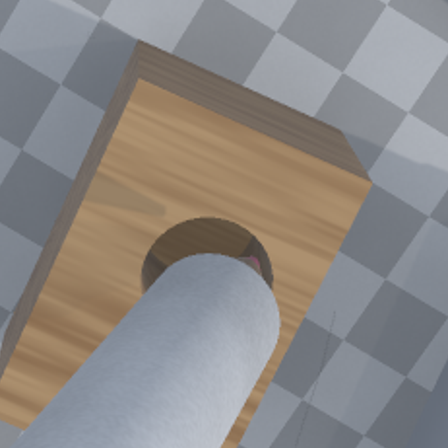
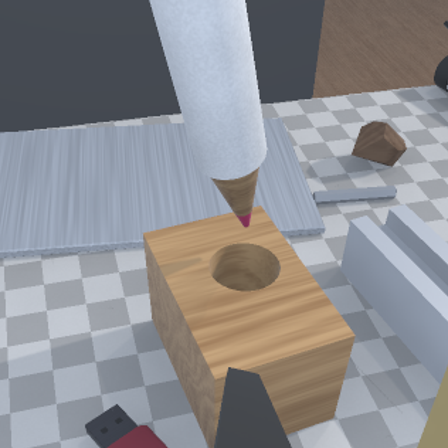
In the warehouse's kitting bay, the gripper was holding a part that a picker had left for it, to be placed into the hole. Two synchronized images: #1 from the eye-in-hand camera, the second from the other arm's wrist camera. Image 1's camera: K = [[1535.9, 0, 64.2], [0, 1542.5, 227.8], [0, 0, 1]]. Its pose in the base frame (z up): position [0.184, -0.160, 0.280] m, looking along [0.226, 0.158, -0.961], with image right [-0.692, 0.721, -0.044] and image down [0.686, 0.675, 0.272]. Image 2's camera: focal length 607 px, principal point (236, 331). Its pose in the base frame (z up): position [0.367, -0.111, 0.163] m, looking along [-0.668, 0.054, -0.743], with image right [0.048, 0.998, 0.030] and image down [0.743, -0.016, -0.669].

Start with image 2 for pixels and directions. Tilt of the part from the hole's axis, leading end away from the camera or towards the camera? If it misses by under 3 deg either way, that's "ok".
away
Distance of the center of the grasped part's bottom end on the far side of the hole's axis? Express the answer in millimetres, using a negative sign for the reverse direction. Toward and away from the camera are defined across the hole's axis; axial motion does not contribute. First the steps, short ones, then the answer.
Image 2: leading end at (246, 224), hole at (244, 266)
Image 1: leading end at (252, 262), hole at (206, 281)
Let g be the gap along the axis, d the offset away from image 2's camera, and s the offset to the right in image 2
s ≈ -0.2 mm
In image 2 it looks 12.3 mm out along the axis: 0.75 g + 0.67 d = 12.3
In image 1 it looks 7.5 mm across the axis (right is positive): 0.85 d + 0.52 s = 7.5
Solving: g = 8.4 mm, d = 8.9 mm
So: +8.9
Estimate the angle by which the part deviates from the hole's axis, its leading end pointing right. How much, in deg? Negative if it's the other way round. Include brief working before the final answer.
Leading end at (246, 224)
50 mm back along its center line: (215, 82)
If it were straight, that would be at (254, 57)
The difference has a component of 37.3 px left
At about 4.26 px/mm, that's 37.3 / 4.26 = 8.8 mm
Its back end leans asin(8.8 / 50) = 10° that way, so its leading end points right
So: +10
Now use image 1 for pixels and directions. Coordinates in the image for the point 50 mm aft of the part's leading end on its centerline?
(175, 371)
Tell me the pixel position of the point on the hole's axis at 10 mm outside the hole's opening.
(209, 300)
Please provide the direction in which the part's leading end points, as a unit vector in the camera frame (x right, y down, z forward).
[0.31, -0.26, 0.92]
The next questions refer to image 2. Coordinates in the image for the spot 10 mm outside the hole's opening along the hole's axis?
(246, 240)
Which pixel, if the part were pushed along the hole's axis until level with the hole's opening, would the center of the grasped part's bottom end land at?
(245, 247)
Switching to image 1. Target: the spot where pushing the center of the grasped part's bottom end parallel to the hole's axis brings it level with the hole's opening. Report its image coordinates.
(248, 246)
